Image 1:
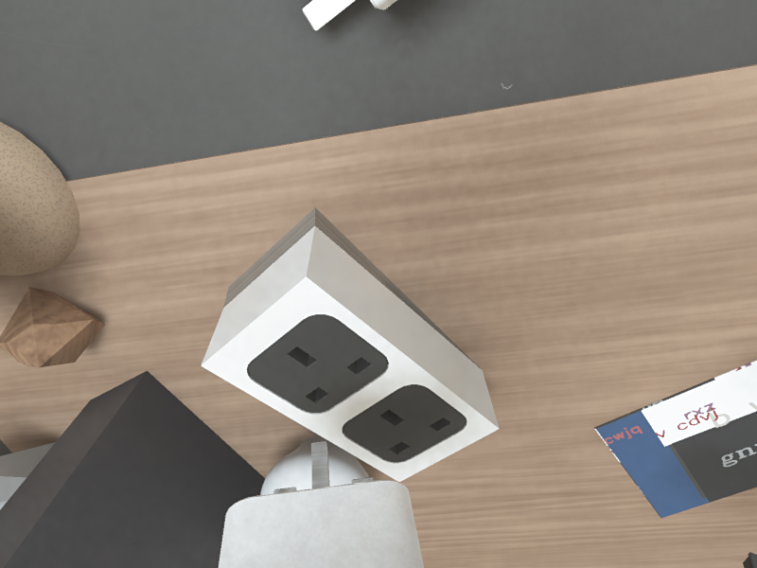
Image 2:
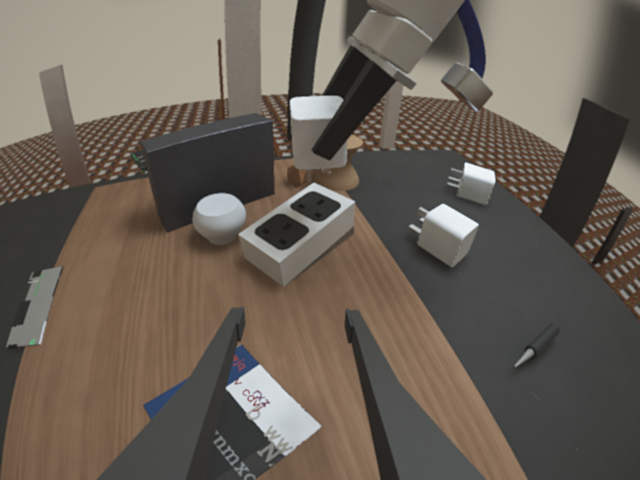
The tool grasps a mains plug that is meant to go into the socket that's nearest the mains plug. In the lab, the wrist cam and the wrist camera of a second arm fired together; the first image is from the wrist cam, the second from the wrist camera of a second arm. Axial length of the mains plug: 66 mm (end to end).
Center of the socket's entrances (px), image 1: (317, 368)
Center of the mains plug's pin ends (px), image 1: (322, 466)
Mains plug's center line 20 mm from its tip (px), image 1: (324, 540)
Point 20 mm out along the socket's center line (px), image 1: (312, 414)
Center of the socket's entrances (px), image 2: (315, 205)
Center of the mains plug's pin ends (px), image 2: (318, 172)
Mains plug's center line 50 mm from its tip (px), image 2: (318, 123)
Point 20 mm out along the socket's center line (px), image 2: (314, 188)
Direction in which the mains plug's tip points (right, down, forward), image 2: [0.01, 0.65, 0.76]
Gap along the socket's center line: 40.6 mm
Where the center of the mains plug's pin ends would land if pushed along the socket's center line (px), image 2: (319, 208)
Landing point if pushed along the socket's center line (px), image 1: (330, 361)
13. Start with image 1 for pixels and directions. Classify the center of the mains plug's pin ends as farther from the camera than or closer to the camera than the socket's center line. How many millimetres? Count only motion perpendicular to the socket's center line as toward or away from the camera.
Closer, 4.2 mm
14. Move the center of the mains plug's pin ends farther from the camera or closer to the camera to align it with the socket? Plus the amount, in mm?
Farther, 4.2 mm
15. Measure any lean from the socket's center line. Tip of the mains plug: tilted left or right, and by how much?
Left by 6°
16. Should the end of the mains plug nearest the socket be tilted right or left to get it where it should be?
right
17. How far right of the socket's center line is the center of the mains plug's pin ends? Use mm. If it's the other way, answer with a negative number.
4.1
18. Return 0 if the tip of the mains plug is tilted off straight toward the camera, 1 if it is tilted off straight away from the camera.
1
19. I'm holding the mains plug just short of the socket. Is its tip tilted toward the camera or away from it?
Away from the camera.
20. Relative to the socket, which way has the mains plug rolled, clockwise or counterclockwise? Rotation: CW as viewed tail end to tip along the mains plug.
Clockwise
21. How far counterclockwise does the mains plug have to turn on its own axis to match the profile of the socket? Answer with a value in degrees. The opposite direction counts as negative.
43
